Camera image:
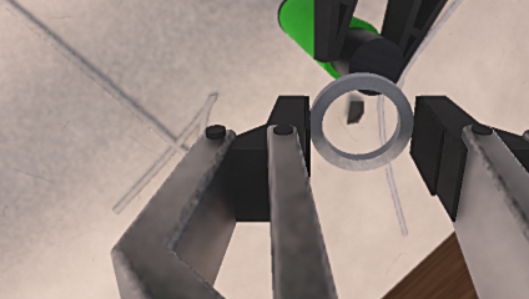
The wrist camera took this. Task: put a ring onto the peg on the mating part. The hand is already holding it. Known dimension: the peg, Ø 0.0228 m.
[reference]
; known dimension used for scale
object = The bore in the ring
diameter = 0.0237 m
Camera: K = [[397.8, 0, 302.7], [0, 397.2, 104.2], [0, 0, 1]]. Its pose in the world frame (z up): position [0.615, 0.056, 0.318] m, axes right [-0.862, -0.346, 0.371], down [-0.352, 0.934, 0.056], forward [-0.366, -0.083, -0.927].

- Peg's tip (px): (376, 67)
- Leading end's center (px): (359, 120)
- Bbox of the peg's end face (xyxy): [348, 38, 403, 95]
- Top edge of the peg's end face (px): (378, 38)
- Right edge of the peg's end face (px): (403, 66)
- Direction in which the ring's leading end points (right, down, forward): [0.00, -0.37, 0.93]
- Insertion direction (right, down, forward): [-0.24, -0.35, 0.90]
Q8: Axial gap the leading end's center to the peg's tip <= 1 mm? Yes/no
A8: No
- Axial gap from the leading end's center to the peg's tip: 29.9 mm
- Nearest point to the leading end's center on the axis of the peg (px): (415, 93)
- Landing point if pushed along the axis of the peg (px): (330, 90)
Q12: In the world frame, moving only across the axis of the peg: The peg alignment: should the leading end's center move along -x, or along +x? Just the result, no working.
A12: -x
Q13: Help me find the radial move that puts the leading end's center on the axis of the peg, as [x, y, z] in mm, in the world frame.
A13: [-12.8, -14.2, 4.9]
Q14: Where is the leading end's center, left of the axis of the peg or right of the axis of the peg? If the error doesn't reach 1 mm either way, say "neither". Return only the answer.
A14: Left
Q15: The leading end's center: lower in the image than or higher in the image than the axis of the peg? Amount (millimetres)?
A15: Lower, 7.5 mm
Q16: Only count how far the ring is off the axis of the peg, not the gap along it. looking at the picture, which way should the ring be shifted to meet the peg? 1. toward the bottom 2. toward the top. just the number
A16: 2
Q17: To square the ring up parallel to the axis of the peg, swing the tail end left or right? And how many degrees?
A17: Right, 14°
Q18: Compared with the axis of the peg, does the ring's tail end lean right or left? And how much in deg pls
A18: Left, 14°
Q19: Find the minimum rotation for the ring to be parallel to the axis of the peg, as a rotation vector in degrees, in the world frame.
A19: [7, -12, 4]
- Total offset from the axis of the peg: 19.7 mm
